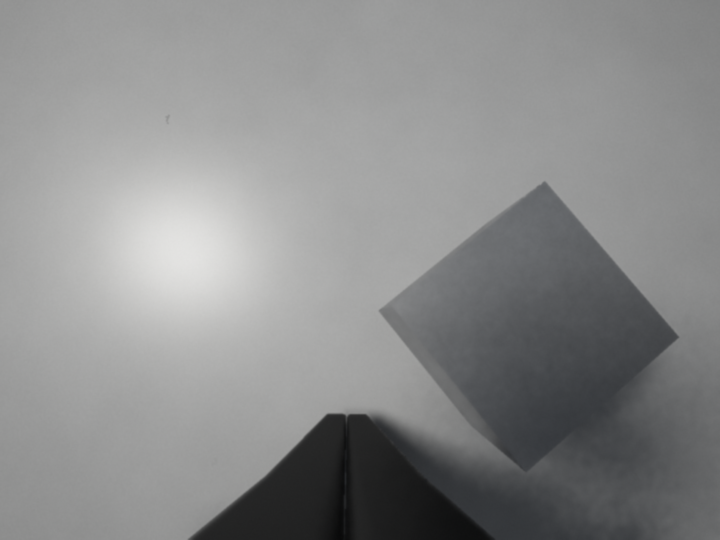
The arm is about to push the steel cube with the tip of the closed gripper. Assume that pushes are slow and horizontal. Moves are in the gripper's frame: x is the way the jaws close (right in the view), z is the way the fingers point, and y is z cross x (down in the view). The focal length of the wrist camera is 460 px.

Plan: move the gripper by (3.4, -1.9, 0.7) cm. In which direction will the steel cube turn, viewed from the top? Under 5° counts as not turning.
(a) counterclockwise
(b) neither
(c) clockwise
a
